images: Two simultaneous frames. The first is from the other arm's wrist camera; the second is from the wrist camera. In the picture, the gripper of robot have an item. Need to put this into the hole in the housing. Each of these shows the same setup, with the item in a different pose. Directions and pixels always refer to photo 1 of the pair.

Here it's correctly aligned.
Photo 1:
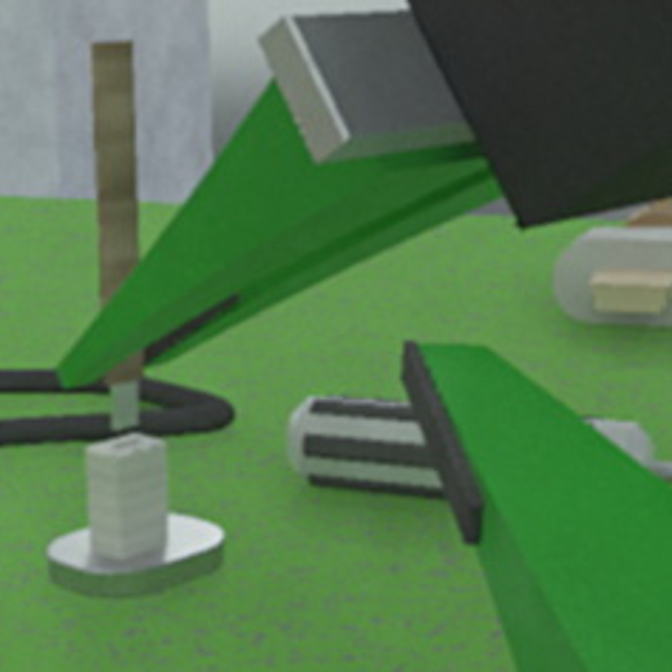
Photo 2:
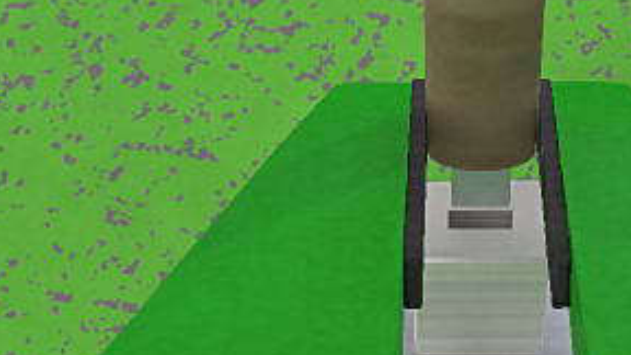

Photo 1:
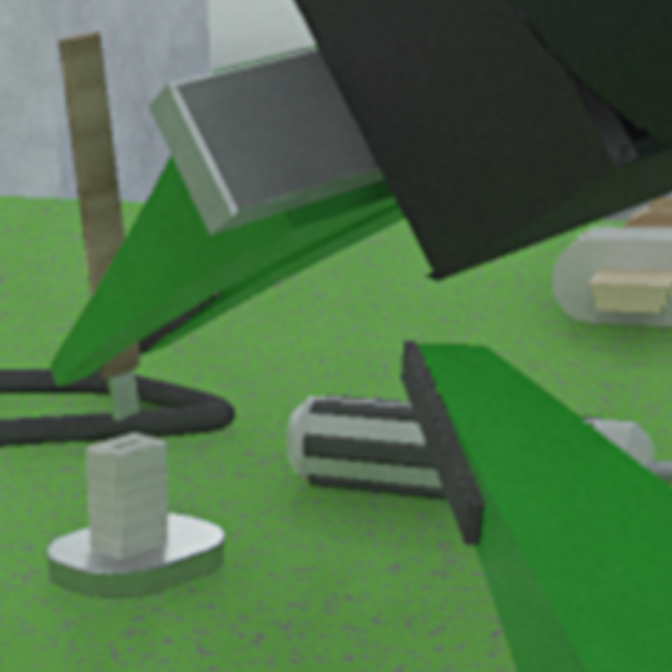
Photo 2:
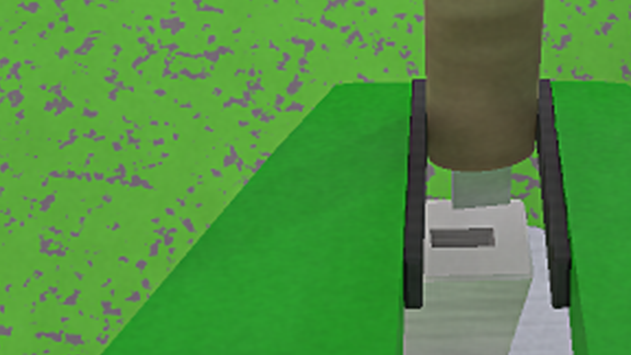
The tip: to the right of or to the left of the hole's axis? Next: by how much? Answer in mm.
0 mm

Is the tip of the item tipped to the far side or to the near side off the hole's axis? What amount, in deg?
6° to the far side

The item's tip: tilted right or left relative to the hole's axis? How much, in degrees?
5° right

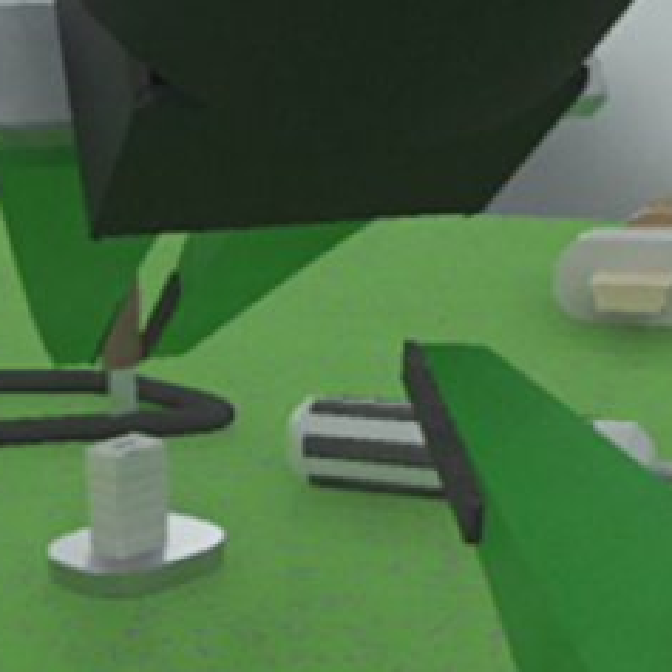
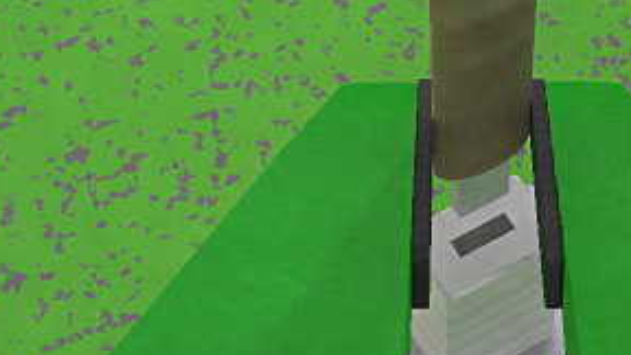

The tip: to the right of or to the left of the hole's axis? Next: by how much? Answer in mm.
0 mm

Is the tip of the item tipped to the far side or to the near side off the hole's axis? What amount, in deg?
0°

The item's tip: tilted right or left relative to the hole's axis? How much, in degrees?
0°

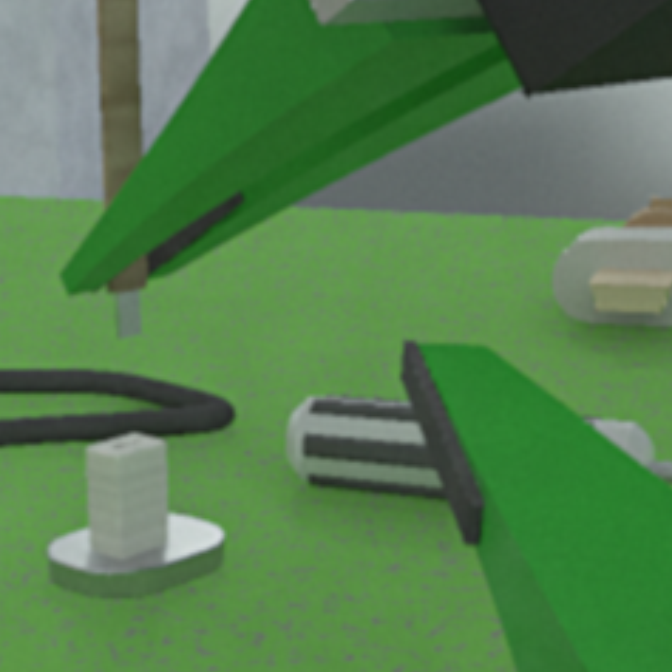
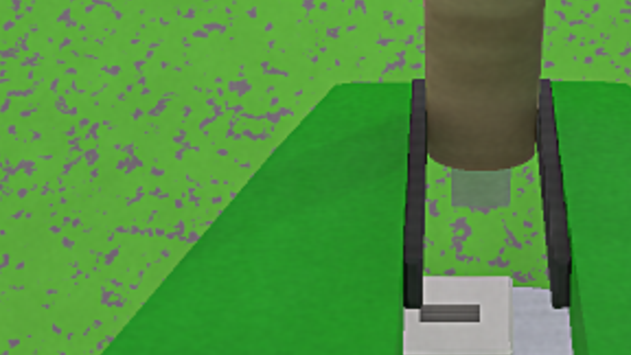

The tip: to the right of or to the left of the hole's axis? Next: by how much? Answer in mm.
1 mm right

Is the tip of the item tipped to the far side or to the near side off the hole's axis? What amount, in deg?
0°

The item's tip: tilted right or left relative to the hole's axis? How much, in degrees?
0°

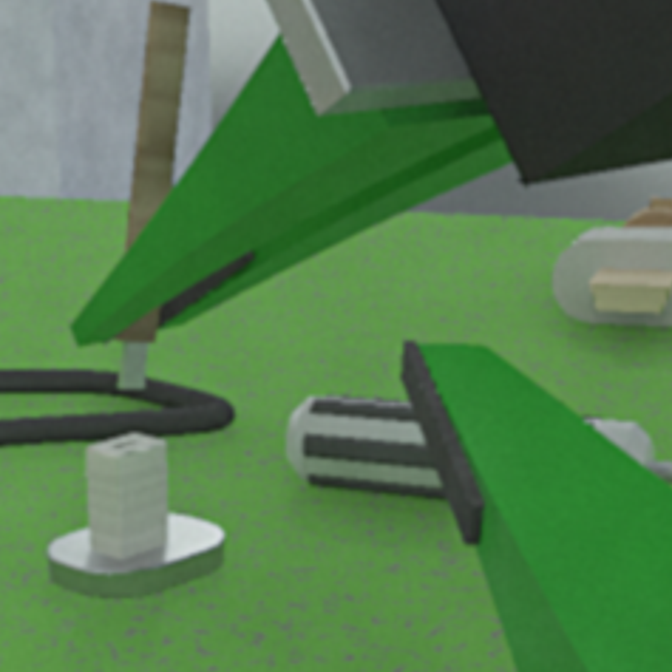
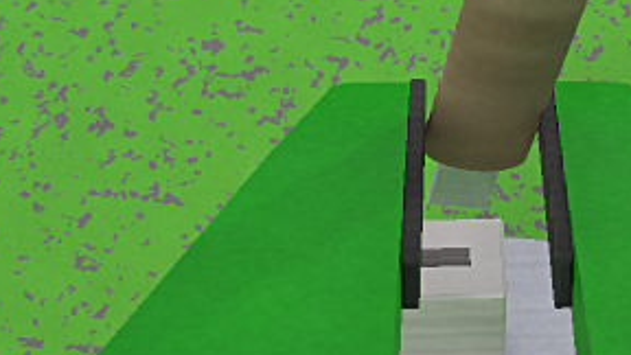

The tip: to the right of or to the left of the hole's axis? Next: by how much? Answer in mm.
1 mm right

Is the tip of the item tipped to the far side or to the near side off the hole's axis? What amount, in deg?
6° to the near side

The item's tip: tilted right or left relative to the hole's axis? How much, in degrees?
8° left
